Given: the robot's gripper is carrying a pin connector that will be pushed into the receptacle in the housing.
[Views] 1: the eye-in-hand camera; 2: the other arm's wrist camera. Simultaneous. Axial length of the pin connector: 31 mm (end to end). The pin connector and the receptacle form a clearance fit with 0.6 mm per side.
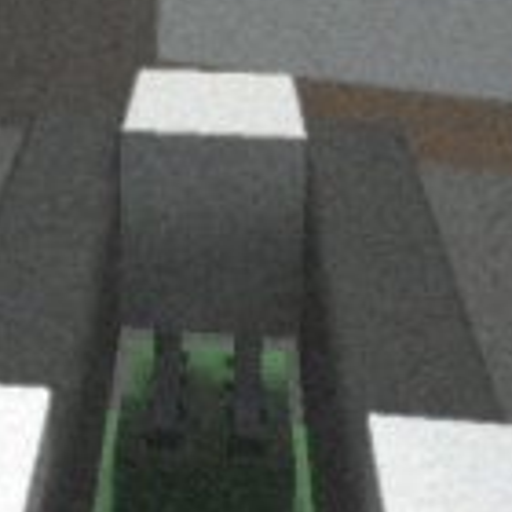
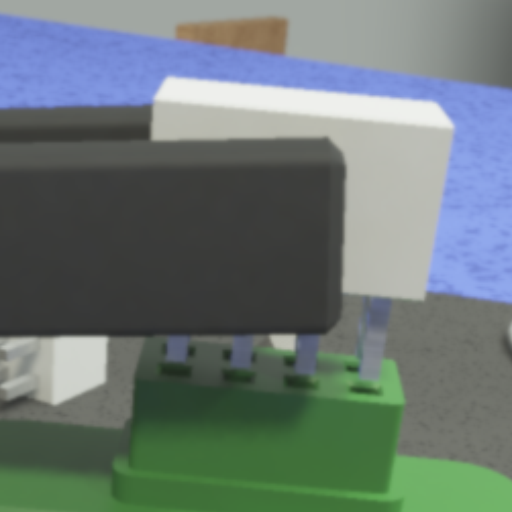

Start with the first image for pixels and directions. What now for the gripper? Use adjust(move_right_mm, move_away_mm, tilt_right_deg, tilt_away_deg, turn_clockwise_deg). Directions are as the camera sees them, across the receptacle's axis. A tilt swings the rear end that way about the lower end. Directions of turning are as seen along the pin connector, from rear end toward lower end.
adjust(-0.1, -0.2, 0, 0, 0)
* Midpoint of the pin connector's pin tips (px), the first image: (207,382)
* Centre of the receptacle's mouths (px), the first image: (205,397)
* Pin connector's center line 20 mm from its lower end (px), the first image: (211,199)
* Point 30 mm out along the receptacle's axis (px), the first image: (213,120)
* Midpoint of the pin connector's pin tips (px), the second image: (272,357)
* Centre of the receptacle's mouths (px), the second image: (269,368)
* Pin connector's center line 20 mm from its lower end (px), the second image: (291,195)
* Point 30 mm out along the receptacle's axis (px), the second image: (298,120)
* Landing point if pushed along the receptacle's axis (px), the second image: (271,369)
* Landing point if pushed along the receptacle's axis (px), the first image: (206,397)
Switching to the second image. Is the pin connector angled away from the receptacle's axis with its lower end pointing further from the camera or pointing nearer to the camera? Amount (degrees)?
0°
